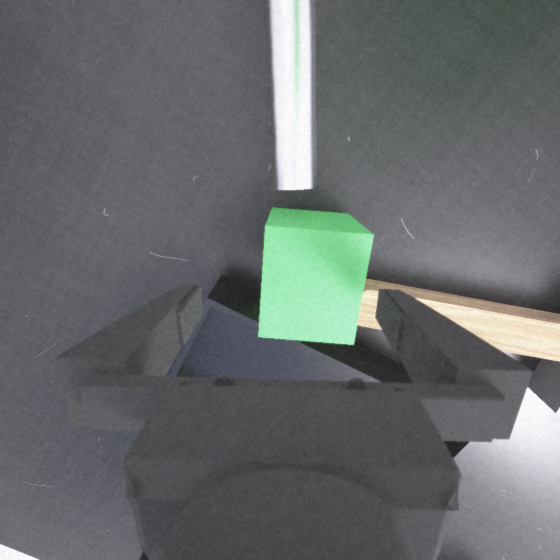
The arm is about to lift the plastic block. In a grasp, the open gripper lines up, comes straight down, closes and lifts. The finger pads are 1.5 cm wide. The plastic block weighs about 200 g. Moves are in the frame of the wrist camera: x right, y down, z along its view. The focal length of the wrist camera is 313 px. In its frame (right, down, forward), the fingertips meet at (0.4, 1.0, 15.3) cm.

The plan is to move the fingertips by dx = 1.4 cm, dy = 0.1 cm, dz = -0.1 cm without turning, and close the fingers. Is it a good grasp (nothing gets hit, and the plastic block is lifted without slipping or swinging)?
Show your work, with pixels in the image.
Open fingertips: (231, 301) and (406, 305)
Their height above the table: 8.1 cm
Way in: clear.
Between the pads: nothing. They close 1.1 cm short of it.
Answer: No

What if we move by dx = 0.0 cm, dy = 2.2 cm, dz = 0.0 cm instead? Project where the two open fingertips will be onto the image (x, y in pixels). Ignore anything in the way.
(202, 345) and (376, 349)

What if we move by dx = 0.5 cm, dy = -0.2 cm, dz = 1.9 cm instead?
(220, 294) and (376, 297)
